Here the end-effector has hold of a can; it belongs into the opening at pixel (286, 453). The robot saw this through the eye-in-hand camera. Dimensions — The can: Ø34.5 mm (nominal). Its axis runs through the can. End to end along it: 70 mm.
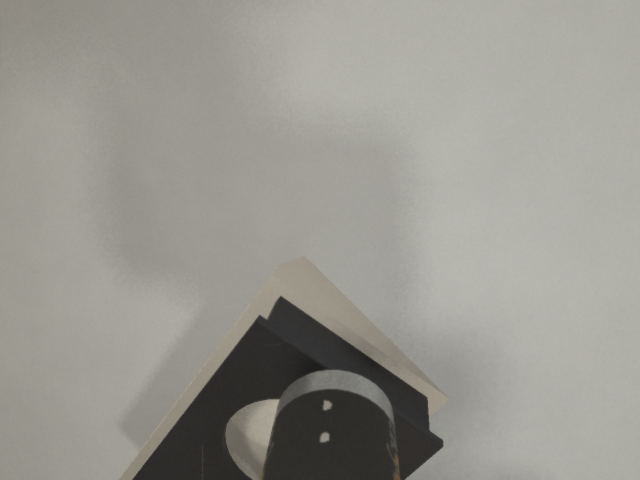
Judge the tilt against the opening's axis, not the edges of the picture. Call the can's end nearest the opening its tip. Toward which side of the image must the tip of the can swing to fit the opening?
Right

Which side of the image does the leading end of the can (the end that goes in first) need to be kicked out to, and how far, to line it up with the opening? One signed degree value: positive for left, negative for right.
-4.7°

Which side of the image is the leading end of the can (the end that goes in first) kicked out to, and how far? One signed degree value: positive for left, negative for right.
4.7°

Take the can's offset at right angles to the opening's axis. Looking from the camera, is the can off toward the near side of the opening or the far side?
Near side

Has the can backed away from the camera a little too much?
No

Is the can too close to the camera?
Yes.

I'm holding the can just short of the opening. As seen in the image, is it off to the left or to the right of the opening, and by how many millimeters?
To the right, 12 mm

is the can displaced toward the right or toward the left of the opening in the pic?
toward the right

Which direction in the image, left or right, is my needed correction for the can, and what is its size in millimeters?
Left, 12 mm

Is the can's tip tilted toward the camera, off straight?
No.
